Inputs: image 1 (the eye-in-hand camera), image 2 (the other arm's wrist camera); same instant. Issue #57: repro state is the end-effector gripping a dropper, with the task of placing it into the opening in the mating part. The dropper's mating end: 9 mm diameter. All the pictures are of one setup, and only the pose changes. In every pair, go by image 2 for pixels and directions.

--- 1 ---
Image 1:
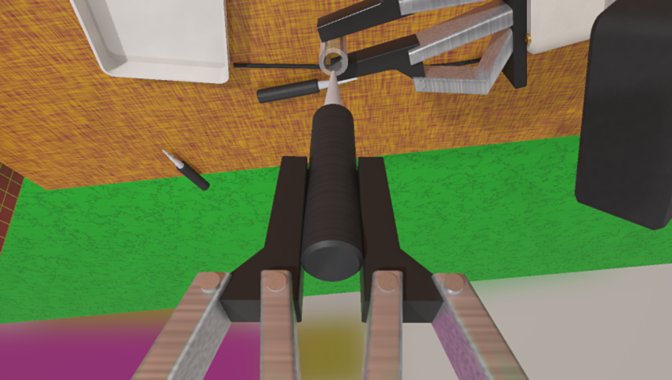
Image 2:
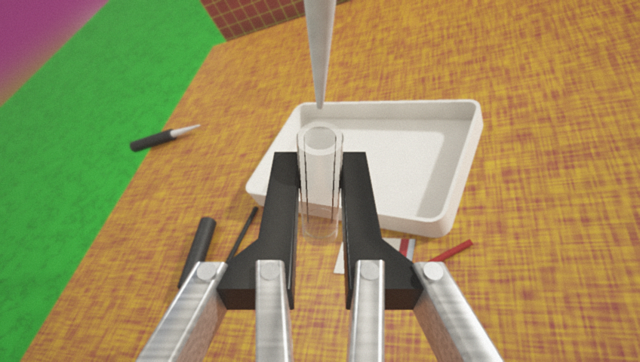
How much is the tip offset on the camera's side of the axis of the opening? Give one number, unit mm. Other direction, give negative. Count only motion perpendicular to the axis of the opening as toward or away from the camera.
0.0
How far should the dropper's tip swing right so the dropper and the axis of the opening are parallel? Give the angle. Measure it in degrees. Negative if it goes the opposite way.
0
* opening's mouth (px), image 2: (320, 137)
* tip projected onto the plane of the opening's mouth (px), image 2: (319, 137)

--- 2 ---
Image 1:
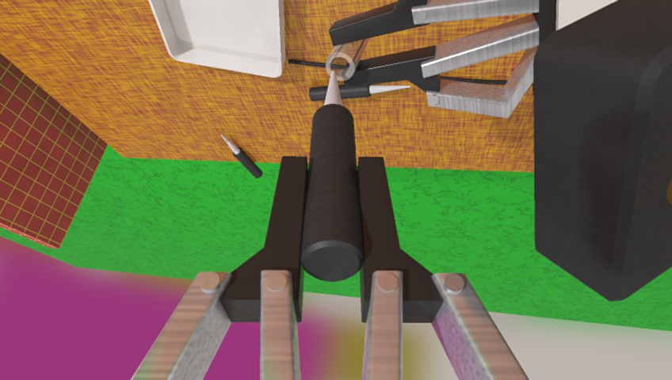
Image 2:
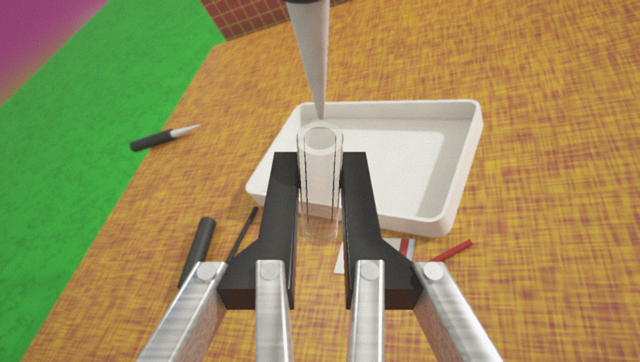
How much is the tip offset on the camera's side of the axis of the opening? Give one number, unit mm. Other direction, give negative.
-1.5
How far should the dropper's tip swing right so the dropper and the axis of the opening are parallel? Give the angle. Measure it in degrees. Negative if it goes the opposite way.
-4
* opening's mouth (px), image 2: (320, 137)
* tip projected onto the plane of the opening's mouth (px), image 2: (321, 134)

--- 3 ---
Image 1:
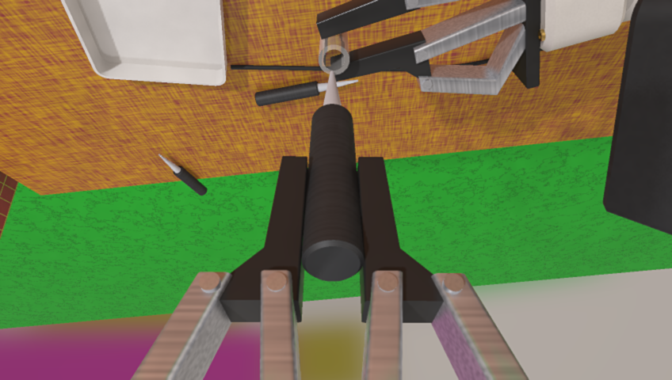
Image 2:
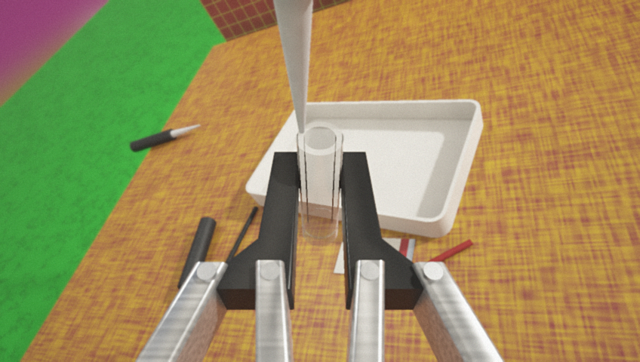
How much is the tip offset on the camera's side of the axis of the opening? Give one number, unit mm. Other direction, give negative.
-2.7
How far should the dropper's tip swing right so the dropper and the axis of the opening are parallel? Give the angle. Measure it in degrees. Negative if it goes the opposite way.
-1
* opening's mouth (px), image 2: (320, 137)
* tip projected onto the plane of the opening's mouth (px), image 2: (301, 131)

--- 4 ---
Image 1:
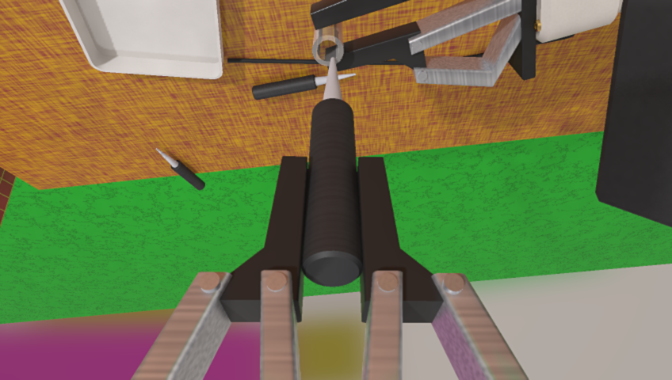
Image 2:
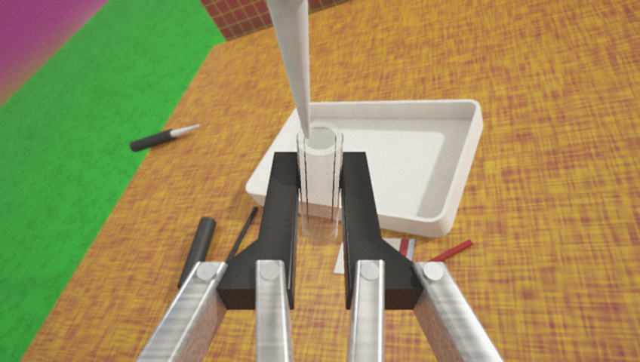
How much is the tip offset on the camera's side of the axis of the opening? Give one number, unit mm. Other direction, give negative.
1.0
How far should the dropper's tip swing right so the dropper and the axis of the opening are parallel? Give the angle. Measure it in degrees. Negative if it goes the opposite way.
-5
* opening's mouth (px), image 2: (320, 137)
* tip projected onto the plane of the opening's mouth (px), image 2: (307, 140)

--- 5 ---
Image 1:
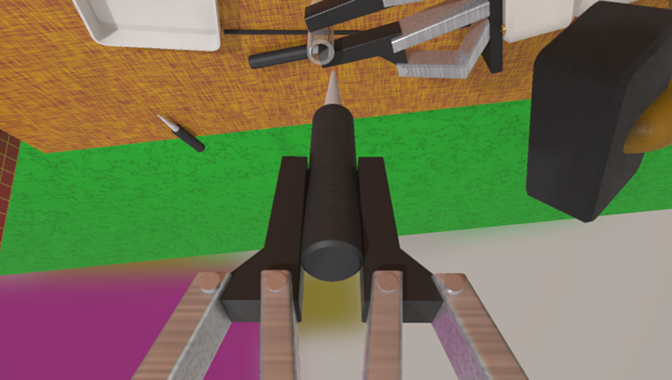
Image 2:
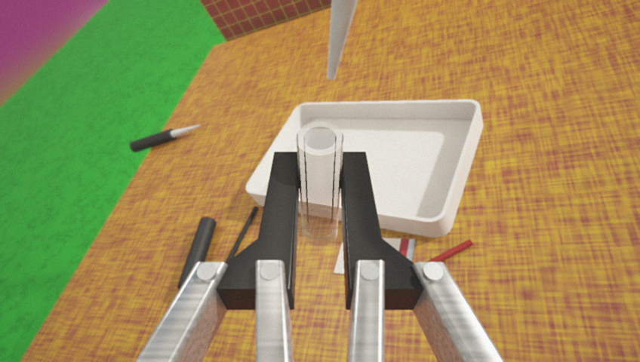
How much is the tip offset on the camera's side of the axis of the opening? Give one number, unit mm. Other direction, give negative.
7.0
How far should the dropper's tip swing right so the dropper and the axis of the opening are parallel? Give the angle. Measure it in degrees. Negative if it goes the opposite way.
7
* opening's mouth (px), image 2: (320, 137)
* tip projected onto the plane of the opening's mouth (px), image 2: (328, 156)
